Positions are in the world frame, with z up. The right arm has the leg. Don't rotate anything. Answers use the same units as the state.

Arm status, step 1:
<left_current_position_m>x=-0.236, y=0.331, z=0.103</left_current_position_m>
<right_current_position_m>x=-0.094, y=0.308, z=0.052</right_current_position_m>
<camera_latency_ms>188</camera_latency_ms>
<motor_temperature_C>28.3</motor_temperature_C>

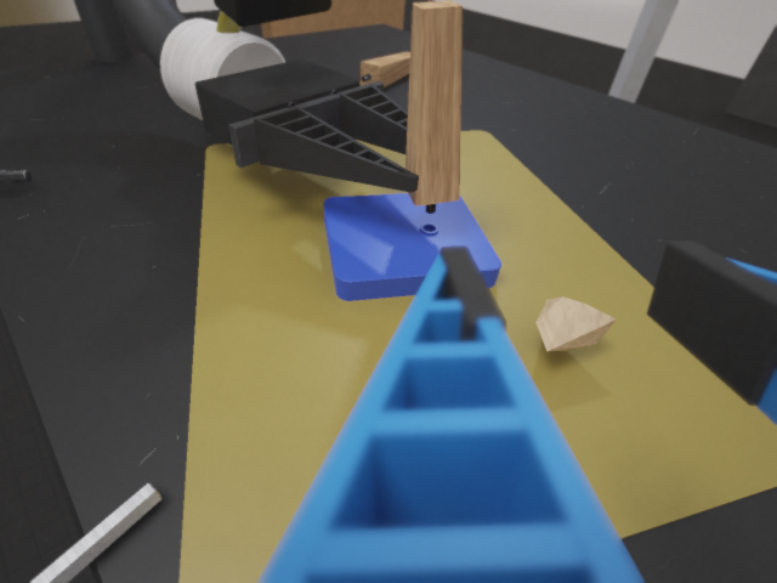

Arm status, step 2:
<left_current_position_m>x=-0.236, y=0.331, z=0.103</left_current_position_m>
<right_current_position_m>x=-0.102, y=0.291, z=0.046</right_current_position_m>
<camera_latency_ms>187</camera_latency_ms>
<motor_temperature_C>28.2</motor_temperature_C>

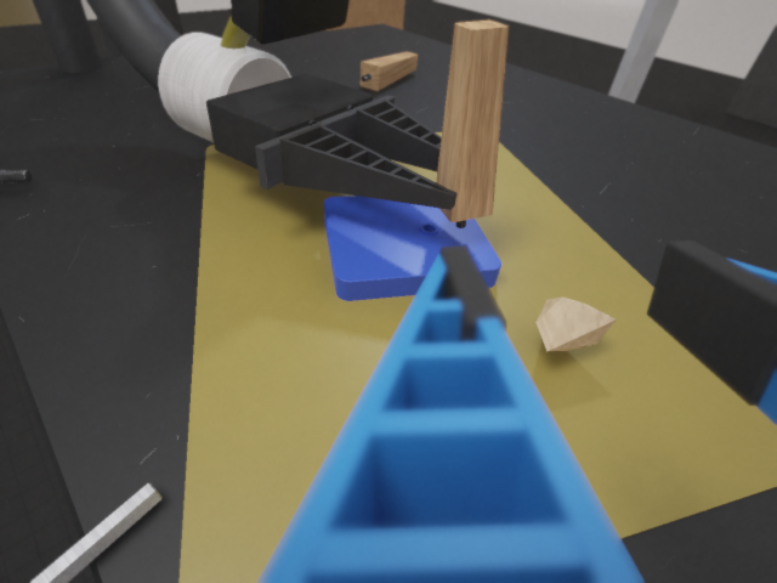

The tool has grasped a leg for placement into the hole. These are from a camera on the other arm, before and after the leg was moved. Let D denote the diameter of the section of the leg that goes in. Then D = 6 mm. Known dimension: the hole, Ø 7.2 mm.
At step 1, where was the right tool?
x=-0.094, y=0.308, z=0.052

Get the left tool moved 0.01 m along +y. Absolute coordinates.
x=-0.236, y=0.341, z=0.103
